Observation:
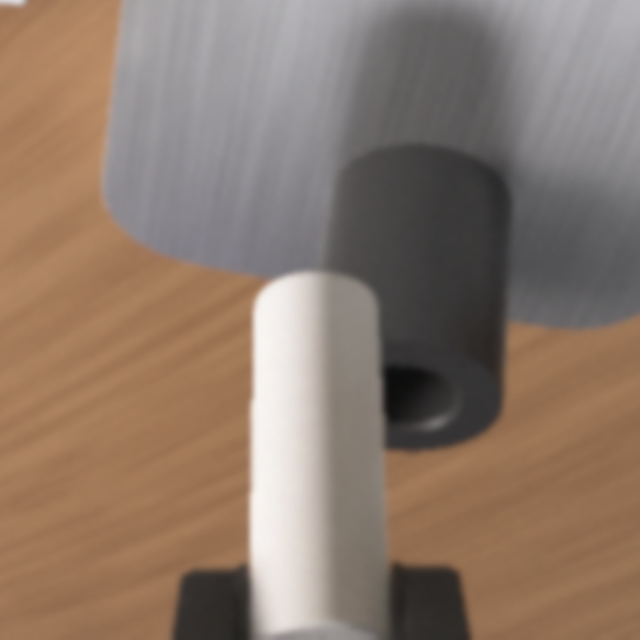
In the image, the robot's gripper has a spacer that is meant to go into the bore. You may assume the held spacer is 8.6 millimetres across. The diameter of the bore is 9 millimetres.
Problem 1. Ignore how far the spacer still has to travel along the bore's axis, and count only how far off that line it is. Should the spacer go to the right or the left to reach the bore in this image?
The right
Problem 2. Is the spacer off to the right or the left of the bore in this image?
The left
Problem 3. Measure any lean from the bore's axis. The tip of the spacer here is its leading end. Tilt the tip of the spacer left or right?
Right
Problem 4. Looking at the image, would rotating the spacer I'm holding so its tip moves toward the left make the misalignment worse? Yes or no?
Yes
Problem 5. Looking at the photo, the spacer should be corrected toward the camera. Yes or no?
No
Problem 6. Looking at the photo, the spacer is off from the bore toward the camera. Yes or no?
Yes
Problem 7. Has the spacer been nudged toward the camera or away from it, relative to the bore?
Toward it
